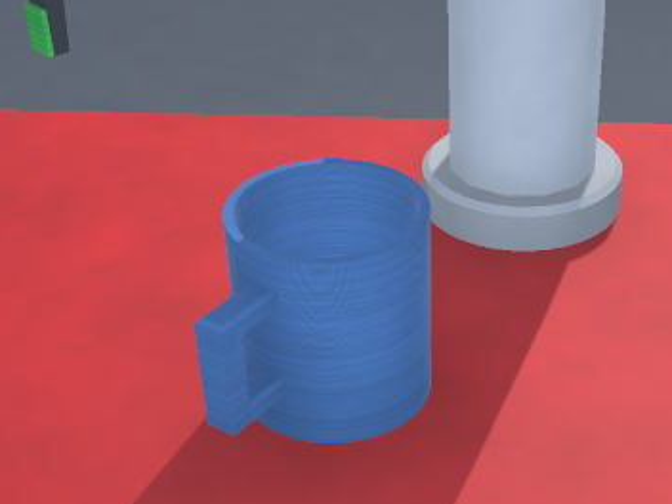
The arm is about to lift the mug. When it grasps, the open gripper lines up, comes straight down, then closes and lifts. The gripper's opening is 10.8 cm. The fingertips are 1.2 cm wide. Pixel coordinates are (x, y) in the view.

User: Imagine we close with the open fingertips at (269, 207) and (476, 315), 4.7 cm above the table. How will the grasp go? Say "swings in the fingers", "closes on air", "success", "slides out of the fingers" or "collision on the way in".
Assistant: success
